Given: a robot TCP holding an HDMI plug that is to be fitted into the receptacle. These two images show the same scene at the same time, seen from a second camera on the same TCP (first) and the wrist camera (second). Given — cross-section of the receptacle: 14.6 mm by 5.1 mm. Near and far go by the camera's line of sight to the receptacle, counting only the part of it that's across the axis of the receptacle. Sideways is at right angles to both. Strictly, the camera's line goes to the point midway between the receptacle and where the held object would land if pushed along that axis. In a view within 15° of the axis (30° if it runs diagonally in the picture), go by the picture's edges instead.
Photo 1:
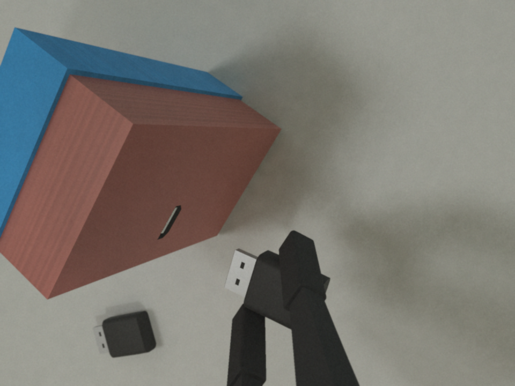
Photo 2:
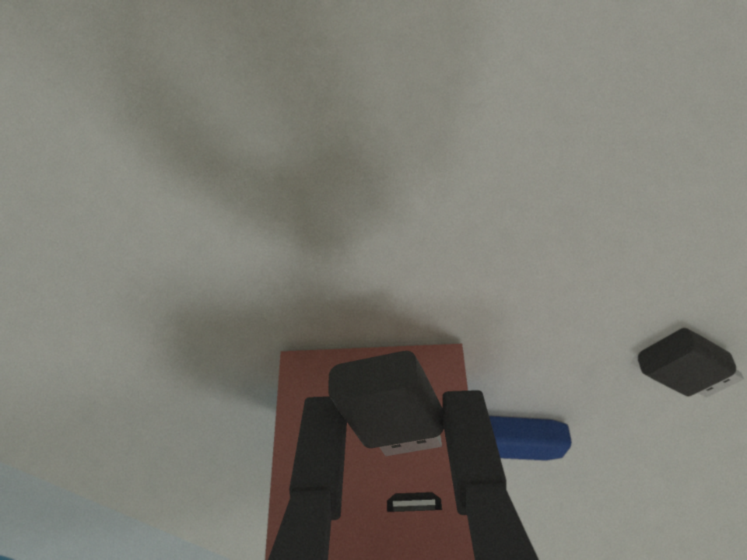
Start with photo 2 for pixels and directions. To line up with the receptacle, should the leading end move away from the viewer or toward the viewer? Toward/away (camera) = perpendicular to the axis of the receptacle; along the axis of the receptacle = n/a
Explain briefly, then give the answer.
Photo 2: leading end at [413, 443], receptacle at [414, 501]
Photo 1: leading end at [232, 266], receptacle at [170, 222]
Let g be the gap along the axis, d the offset away from photo 2's camera, and s the offset to the right in photo 2
s ≈ -0.2 mm
In photo 2 it looks 13.5 mm out along the axis: 0.39 g + 0.92 d = 13.5
In photo 1 it looks 25.6 mm out along the axis: 0.93 g + 0.34 d + 0.16 s = 25.6
Solving: g = 26.3 mm, d = 3.5 mm
=> toward

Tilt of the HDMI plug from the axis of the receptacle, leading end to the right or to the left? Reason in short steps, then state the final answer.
Leading end at [413, 443]
30 mm back along its center line: [374, 380]
If it were straight, that would be at [412, 376]
The difference has a component of 38.1 px to the left
At about 4.75 px/mm, that's 38.1 / 4.75 = 8.0 mm
Its back end leans asin(8.0 / 30) = 15° that way, so its leading end points to the right
=> right
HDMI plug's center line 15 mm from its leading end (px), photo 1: [271, 285]
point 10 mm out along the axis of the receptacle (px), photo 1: [191, 239]
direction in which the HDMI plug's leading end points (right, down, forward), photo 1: [-0.87, -0.34, 0.35]
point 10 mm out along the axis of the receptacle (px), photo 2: [413, 485]
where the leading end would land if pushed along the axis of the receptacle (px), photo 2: [413, 489]
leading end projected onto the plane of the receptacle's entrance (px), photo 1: [176, 220]
